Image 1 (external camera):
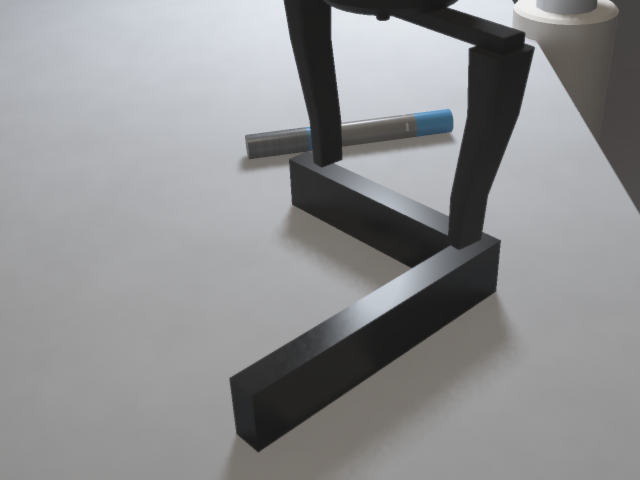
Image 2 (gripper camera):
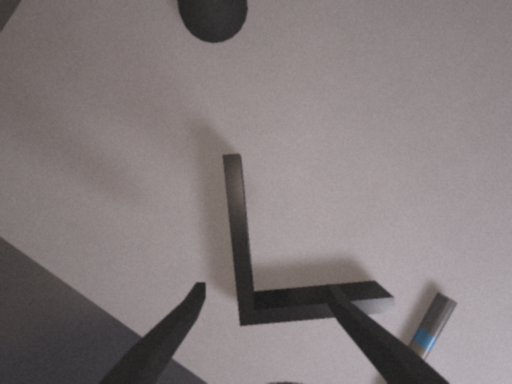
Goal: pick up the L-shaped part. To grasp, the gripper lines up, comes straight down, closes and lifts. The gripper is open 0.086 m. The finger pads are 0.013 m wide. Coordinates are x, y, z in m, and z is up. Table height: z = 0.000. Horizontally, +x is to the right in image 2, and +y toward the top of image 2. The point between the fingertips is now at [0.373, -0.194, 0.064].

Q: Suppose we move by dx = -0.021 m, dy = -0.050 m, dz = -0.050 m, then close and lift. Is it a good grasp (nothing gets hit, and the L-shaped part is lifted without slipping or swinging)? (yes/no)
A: no

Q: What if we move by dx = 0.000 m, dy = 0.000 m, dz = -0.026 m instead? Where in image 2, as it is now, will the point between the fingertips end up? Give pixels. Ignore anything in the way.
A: [264, 274]

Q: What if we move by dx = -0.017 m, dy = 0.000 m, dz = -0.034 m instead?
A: [244, 270]

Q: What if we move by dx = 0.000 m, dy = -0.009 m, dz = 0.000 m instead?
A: [265, 303]

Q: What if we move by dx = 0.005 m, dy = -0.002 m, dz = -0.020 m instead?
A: [270, 280]
